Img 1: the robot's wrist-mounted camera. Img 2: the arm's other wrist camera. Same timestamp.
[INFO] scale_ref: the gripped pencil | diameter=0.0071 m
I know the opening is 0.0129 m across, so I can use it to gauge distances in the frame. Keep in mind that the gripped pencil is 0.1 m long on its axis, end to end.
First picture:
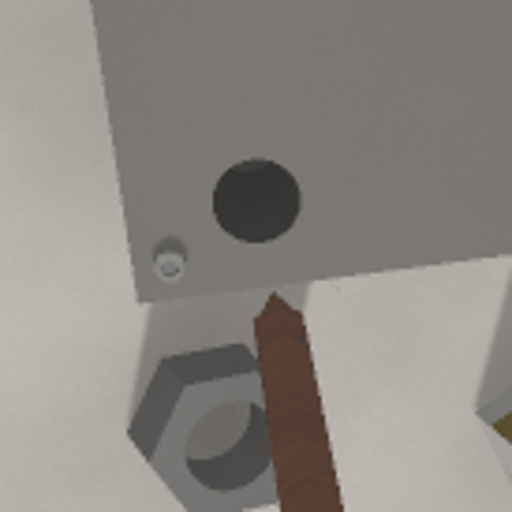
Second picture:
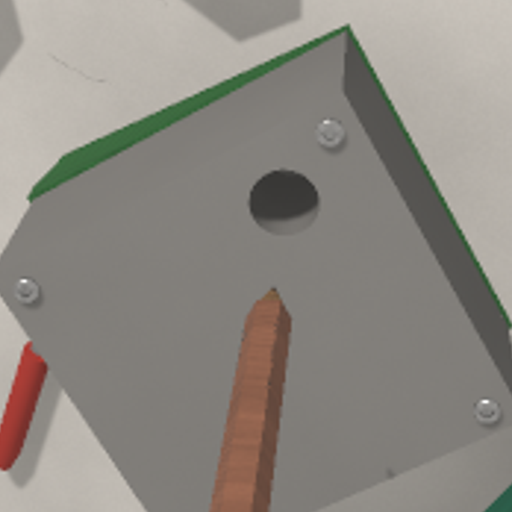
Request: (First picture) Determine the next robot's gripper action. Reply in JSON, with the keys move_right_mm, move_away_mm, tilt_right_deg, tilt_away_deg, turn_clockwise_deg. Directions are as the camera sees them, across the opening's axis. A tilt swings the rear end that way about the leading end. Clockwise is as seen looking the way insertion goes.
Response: {"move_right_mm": 0.0, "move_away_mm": 0.6, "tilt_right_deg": 0, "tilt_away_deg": 0, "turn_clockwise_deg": 0}
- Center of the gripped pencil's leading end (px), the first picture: (273, 294)
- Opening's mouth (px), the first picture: (256, 201)
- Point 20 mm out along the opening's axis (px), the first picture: (265, 250)
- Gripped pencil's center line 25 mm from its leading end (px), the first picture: (287, 377)
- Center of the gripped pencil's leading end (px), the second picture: (273, 289)
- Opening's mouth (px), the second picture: (284, 203)
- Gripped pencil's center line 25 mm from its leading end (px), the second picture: (262, 358)
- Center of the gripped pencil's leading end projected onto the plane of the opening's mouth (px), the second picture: (285, 205)
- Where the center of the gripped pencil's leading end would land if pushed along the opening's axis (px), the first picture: (256, 197)
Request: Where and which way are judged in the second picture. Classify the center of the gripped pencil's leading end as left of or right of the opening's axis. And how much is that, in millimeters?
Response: Right, 0.4 mm
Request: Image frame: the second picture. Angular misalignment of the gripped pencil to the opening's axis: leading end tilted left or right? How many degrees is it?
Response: 0°
